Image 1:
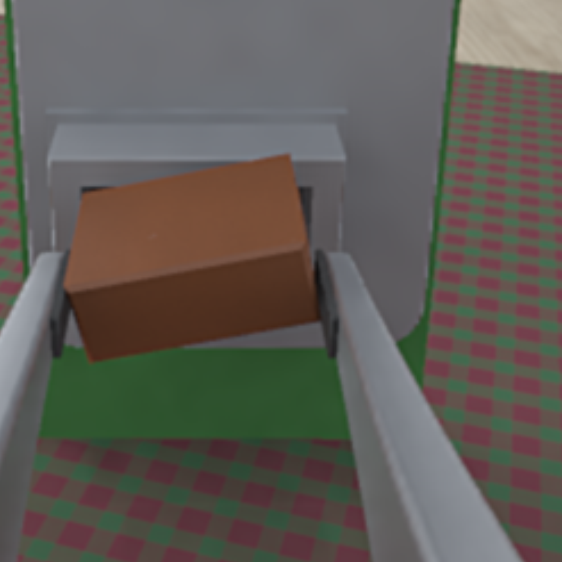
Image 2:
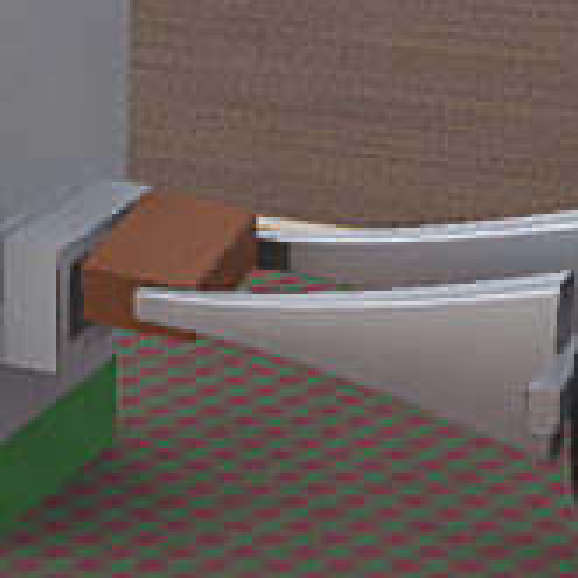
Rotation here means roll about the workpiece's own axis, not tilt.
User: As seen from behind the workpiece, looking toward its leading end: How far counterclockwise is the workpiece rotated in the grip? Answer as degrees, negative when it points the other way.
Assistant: 13
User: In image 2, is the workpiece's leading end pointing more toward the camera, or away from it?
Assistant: away
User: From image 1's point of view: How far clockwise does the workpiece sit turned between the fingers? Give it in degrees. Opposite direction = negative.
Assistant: -13
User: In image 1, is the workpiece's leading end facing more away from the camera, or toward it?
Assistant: away
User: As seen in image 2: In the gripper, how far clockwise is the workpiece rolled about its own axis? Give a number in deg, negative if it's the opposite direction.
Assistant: -13
